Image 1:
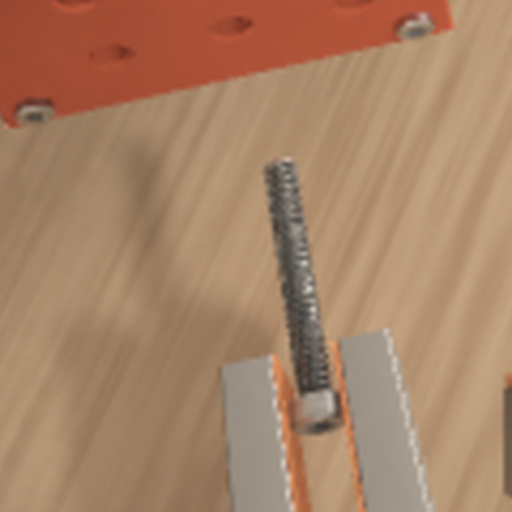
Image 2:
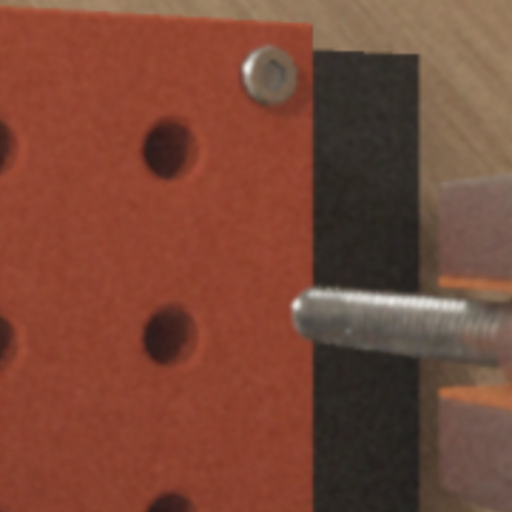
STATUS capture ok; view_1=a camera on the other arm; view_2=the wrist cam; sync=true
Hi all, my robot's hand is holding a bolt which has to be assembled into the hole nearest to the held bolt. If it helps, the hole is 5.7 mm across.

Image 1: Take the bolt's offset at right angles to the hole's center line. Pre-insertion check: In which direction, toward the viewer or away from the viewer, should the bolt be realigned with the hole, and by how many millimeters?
Toward the viewer, 4.5 mm
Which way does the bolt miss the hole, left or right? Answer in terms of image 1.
right
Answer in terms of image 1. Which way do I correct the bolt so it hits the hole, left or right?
left
